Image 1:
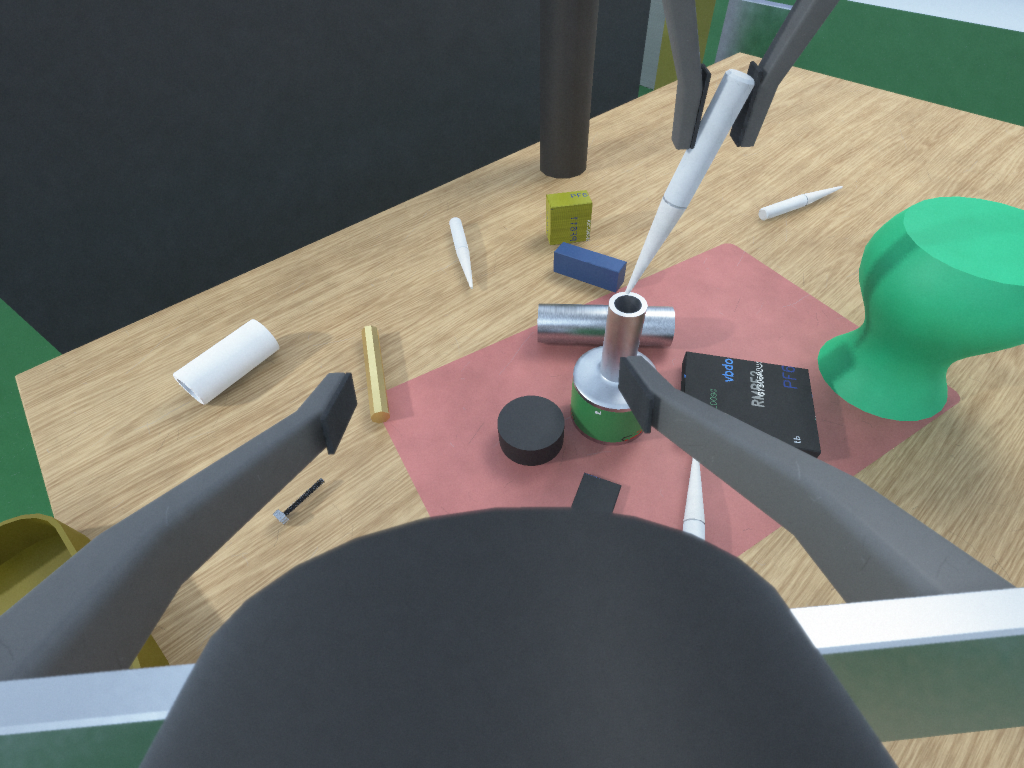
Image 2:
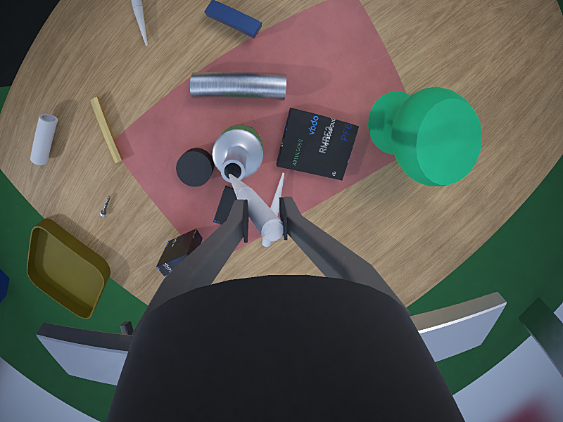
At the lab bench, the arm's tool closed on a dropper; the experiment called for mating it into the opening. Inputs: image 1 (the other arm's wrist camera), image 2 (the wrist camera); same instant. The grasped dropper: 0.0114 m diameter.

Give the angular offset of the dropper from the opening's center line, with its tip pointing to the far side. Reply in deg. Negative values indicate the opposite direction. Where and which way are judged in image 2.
8
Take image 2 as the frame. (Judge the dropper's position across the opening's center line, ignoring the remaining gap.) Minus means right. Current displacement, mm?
1.3 mm
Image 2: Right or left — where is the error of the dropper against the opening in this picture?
Left
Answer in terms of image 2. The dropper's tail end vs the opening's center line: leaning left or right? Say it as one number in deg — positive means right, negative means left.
15
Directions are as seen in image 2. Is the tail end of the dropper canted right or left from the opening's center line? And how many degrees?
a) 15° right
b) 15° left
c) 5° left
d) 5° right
a
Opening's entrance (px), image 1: (628, 304)
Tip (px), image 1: (627, 293)
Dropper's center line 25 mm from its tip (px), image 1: (649, 251)
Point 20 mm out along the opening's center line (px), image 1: (633, 272)
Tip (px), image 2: (230, 175)
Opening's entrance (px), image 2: (232, 171)
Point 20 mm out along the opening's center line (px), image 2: (230, 179)
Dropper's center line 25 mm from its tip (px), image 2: (237, 184)
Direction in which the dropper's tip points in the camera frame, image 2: [-0.37, -0.37, 0.85]
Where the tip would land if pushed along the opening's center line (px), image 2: (230, 172)
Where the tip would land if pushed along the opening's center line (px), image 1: (625, 304)
